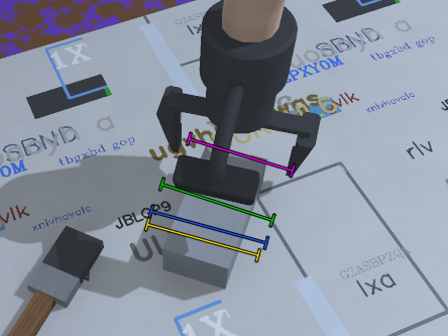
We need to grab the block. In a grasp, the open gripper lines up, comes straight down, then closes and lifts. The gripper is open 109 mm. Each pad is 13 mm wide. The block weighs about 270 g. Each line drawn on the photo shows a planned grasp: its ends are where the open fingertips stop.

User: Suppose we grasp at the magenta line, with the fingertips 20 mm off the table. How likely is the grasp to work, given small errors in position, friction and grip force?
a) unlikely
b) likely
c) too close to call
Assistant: a
